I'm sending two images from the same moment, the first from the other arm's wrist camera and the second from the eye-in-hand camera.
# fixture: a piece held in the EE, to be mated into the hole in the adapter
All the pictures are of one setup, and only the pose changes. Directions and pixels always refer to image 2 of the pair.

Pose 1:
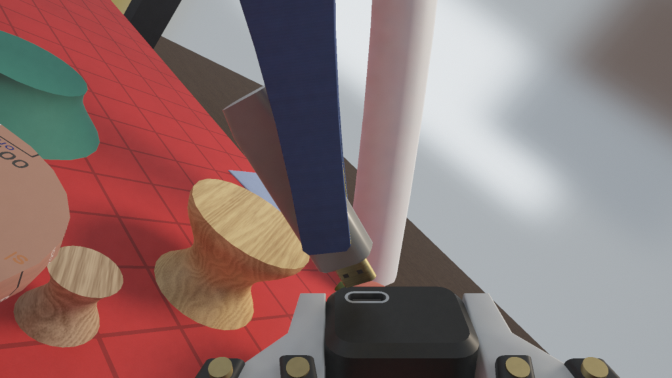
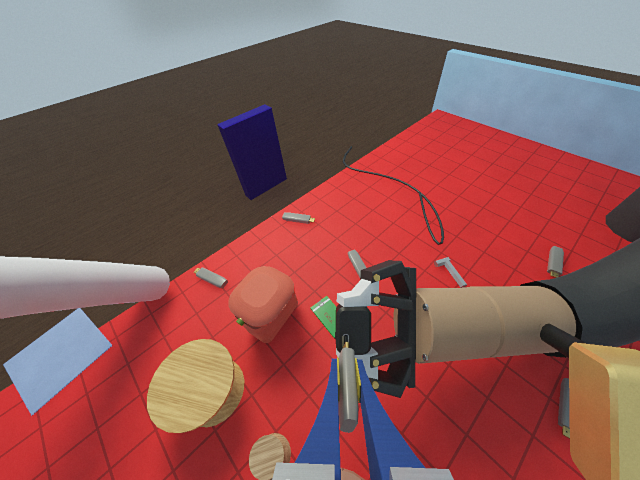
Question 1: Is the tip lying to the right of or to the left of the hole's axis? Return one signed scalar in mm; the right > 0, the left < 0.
-1
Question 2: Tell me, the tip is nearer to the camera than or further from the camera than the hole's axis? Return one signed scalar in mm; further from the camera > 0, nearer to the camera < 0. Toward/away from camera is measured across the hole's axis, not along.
+1
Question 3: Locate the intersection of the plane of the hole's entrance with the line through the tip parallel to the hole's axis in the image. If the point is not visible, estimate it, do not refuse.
(345, 343)

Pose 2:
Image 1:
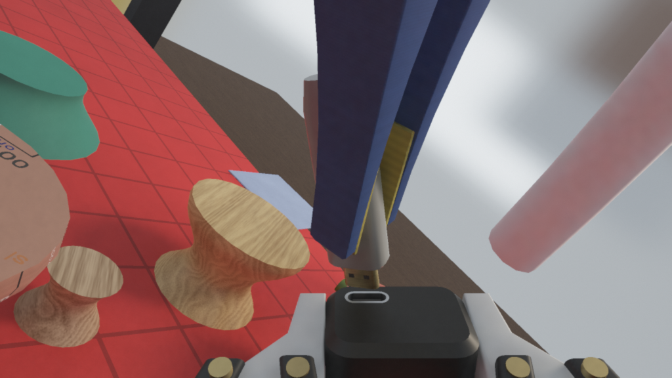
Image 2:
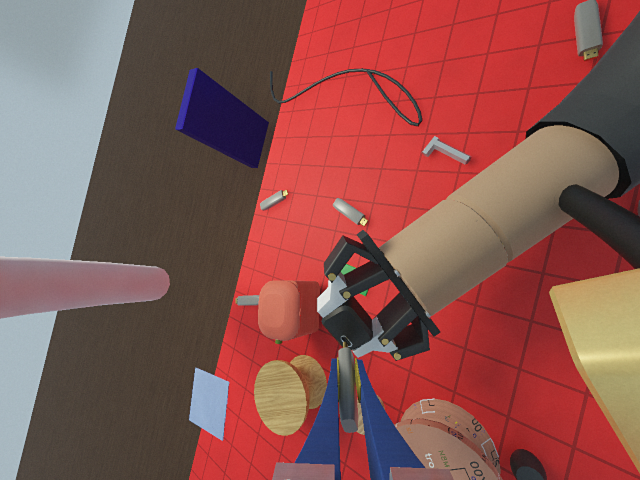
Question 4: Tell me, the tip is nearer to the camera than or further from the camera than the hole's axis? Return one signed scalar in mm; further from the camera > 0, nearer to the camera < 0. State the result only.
+1
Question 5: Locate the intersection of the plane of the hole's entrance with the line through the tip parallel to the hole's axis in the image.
(346, 342)

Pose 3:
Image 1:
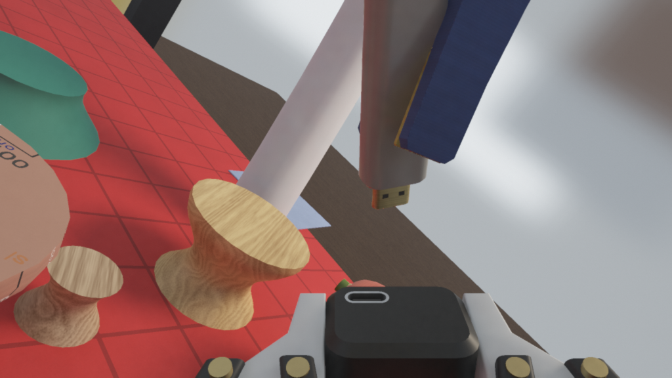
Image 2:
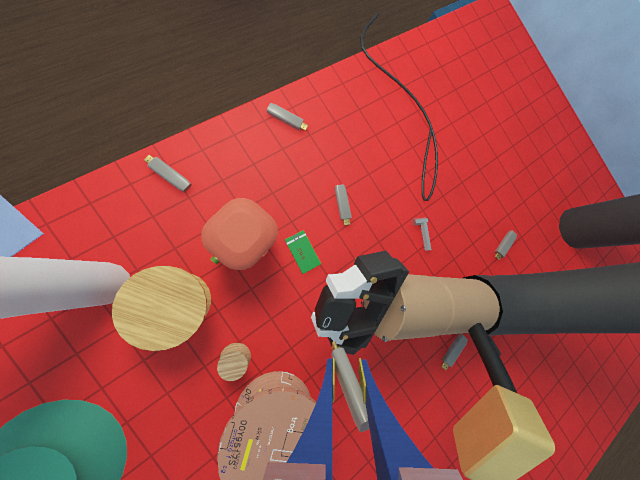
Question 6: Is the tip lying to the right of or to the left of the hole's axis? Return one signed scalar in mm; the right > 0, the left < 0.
+2
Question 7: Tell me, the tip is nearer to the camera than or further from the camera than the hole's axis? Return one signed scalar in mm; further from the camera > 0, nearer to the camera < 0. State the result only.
-4
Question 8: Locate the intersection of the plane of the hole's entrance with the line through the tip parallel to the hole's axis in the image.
(328, 318)

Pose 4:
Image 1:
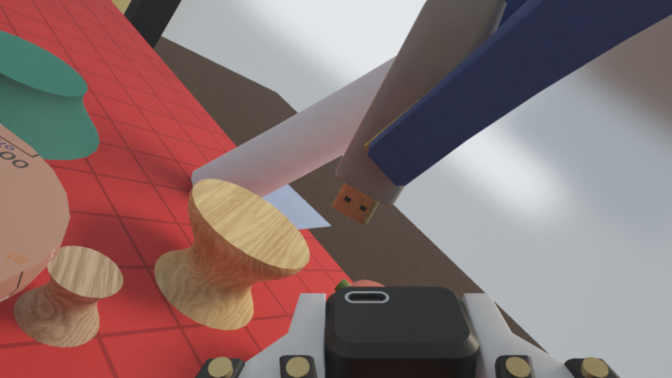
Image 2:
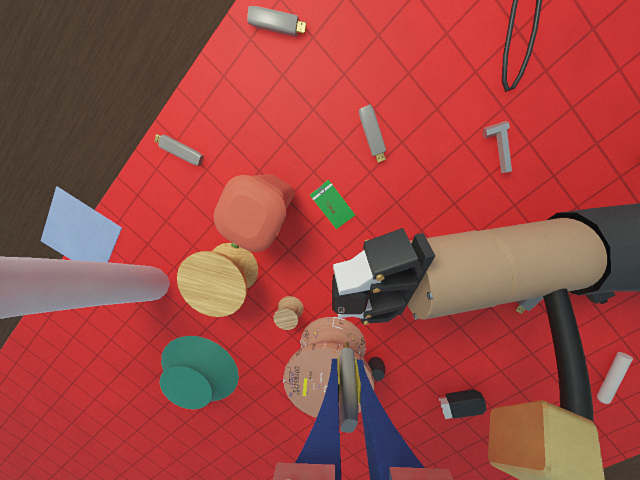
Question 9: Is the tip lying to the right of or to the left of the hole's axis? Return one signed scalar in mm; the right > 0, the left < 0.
+3
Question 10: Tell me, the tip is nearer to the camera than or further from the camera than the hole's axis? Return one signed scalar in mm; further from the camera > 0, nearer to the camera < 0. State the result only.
+5
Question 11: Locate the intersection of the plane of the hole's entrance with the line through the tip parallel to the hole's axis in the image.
(345, 312)
